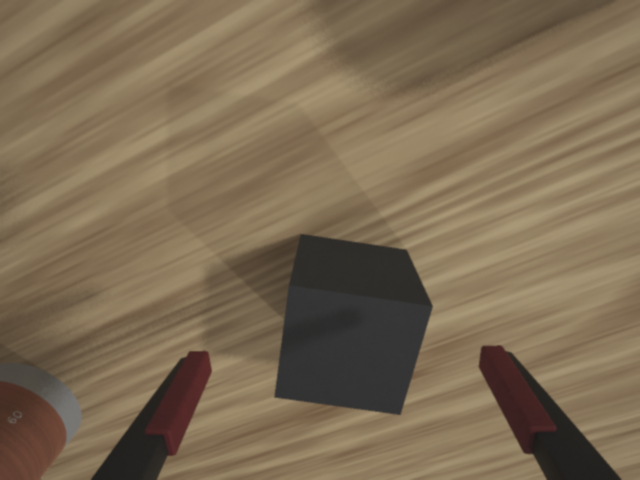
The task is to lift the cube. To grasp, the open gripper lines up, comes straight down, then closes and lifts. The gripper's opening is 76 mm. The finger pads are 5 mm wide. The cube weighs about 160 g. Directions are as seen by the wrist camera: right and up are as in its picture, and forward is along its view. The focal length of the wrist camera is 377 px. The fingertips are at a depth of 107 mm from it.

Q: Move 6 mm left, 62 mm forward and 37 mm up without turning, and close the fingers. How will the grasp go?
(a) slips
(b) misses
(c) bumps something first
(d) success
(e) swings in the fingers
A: b

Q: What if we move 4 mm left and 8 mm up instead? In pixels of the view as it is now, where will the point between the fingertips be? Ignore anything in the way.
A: (328, 330)

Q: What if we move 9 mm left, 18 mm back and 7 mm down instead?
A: (309, 411)

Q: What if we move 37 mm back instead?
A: (354, 422)

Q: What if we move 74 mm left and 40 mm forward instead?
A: (147, 326)
